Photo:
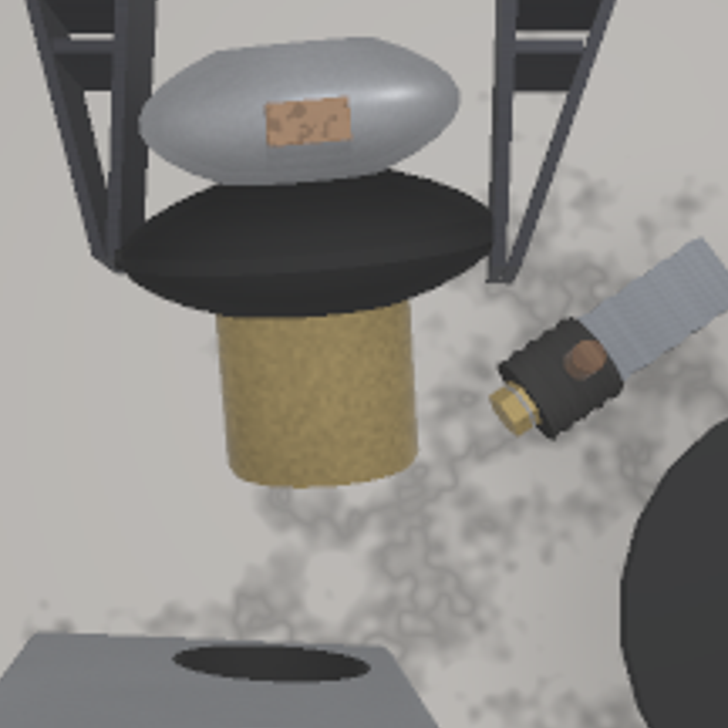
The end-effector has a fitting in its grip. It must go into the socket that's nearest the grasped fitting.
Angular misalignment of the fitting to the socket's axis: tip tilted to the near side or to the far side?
Far side
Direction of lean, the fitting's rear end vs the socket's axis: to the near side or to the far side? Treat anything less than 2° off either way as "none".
Near side
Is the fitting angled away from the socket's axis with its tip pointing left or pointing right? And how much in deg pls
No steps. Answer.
6° right
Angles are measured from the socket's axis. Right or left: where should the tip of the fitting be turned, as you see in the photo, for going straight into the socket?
left
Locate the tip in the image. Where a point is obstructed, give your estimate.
(323, 463)
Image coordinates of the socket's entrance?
(271, 662)
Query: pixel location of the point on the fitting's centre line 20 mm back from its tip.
(311, 300)
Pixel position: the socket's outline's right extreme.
(370, 667)
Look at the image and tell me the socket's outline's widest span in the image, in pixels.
198
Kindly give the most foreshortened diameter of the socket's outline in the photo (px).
36
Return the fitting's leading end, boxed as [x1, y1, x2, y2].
[233, 442, 414, 487]
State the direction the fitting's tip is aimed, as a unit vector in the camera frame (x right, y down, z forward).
[0.09, 0.98, 0.20]
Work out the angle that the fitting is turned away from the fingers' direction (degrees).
16
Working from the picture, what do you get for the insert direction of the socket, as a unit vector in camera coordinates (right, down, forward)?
[-0.04, 1.00, 0.02]
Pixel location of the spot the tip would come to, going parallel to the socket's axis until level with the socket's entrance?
(315, 658)
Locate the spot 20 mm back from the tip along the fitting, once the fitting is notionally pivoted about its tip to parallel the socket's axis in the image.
(329, 298)
